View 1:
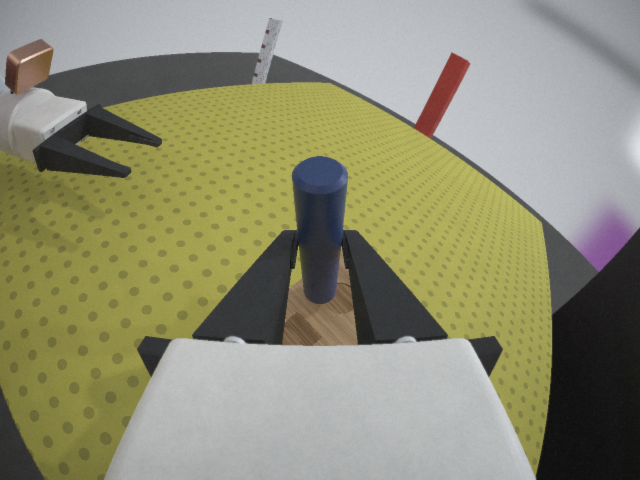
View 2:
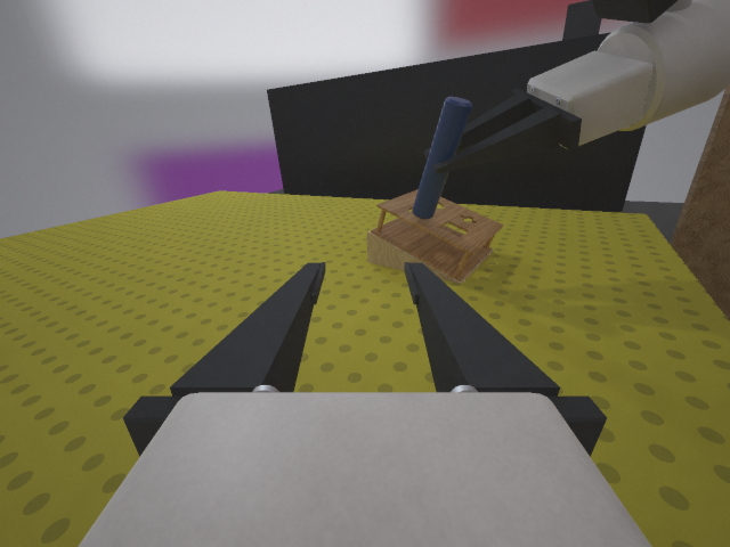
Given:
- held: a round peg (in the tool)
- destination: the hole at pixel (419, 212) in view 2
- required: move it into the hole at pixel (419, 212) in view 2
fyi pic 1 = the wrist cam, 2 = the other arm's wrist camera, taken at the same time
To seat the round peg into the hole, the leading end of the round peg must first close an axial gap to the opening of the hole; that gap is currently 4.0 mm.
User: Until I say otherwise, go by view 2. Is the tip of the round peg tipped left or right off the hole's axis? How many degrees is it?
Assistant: 0°

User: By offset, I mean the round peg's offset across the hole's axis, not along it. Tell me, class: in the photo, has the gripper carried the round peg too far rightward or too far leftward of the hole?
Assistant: It has carried it too far rightward.

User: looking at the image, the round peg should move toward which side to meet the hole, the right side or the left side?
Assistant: the left side

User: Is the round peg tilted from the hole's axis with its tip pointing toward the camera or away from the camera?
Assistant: away

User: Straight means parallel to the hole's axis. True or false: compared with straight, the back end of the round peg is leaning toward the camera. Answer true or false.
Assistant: true

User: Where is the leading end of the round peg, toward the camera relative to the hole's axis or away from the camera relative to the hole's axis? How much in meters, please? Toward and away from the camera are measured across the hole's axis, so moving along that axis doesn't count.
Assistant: toward, 0.013 m
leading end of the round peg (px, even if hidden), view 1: (319, 290)
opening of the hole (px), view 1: (340, 297)
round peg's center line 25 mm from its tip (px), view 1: (319, 270)
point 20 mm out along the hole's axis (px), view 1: (345, 285)
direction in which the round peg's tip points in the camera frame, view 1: [0.00, 0.58, 0.81]
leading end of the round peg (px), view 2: (422, 214)
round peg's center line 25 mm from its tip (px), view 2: (430, 189)
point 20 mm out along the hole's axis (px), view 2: (426, 192)
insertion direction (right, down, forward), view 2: [-0.20, 0.79, 0.58]
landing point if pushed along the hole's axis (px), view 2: (420, 218)
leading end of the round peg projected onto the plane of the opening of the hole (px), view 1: (319, 292)
